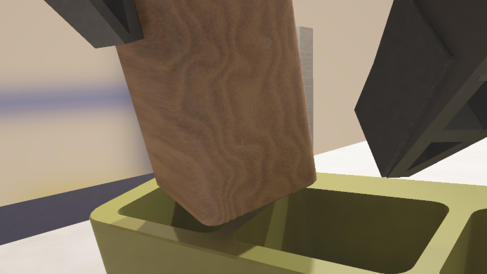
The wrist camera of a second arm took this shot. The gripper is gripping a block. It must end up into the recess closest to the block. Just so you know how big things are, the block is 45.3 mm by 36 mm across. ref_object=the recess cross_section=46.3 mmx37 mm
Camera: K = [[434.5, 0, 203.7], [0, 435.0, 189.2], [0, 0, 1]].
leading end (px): [229, 181]
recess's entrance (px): [195, 199]
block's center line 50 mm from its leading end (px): [191, 11]
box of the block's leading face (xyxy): [155, 148, 321, 229]
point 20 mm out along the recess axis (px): [183, 143]
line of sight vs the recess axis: 69°
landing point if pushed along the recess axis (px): [234, 205]
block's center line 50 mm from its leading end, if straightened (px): [198, 9]
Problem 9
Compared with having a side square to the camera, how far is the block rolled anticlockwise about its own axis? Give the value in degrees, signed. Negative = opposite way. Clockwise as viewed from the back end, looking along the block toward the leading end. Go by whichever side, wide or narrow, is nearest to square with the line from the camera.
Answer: 23
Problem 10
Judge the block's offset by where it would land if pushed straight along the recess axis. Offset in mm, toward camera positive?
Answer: 11.6 mm
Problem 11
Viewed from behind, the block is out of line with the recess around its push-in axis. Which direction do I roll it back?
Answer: Counterclockwise
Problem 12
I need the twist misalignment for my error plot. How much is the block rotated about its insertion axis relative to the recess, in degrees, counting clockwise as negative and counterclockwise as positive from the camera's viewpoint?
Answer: -25°
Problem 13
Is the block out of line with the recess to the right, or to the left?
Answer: right
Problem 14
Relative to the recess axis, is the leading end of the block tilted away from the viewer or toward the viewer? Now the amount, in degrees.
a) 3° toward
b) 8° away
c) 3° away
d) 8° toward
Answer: c
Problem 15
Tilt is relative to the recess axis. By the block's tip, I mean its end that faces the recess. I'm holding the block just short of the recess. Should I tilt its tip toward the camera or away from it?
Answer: Toward the camera.
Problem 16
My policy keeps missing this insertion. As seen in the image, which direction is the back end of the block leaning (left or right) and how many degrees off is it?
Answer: Left, 2 degrees
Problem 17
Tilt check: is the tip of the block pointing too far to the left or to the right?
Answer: right
